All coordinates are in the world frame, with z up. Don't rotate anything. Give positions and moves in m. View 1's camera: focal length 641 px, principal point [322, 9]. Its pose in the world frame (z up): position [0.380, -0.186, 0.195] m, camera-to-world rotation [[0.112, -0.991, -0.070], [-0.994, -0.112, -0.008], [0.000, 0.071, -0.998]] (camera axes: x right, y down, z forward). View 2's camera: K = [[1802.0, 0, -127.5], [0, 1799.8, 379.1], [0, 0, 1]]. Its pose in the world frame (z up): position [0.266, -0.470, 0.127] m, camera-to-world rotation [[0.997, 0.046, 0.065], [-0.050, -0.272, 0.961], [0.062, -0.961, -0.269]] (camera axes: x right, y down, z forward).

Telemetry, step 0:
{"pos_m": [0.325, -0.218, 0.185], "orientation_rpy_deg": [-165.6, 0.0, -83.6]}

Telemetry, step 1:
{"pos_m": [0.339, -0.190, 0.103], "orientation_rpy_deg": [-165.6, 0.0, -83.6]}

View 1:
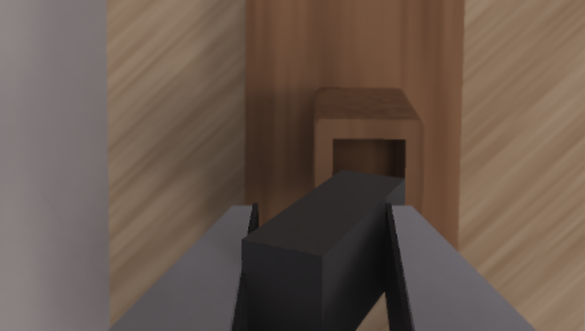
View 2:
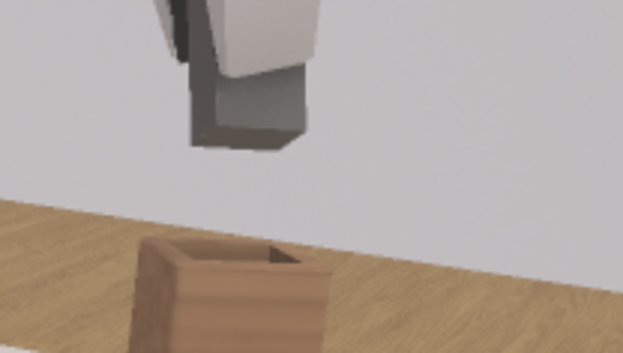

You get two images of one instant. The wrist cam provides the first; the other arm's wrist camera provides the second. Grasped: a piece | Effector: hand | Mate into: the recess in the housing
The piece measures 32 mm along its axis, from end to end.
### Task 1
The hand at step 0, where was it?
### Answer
[0.325, -0.218, 0.185]

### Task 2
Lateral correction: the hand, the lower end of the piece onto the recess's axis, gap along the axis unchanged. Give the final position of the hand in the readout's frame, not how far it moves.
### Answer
[0.339, -0.191, 0.103]
